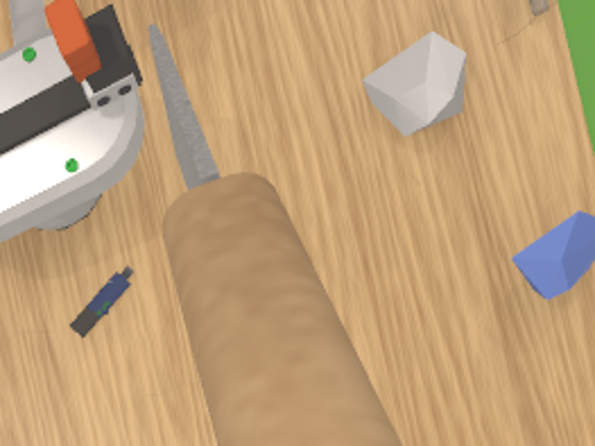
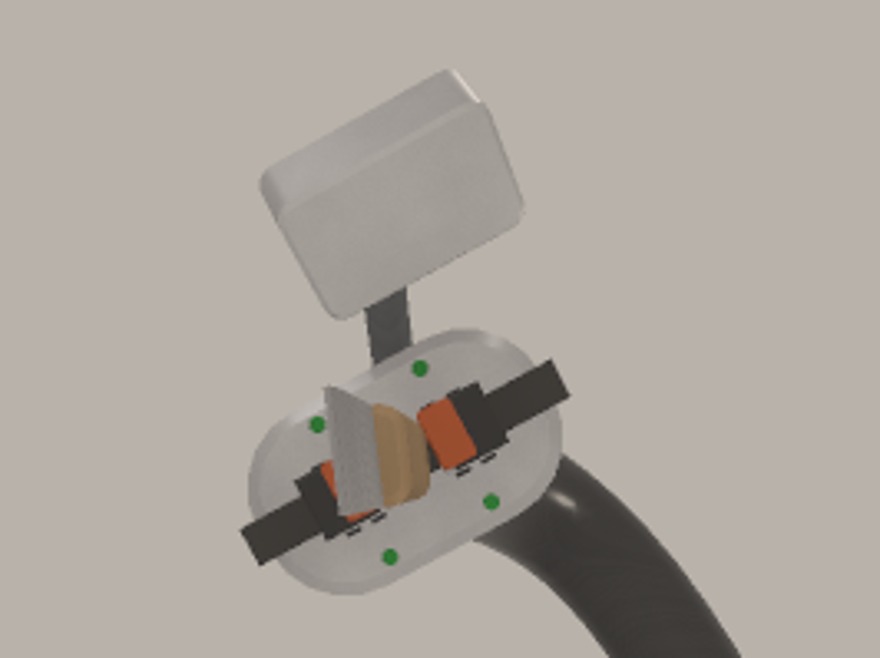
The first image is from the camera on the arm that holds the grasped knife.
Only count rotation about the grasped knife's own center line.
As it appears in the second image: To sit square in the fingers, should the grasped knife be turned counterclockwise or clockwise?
Counterclockwise

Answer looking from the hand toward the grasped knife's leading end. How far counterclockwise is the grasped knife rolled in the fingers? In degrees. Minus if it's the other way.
22

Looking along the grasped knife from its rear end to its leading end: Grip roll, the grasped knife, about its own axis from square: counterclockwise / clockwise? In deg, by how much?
Counterclockwise, 22 degrees
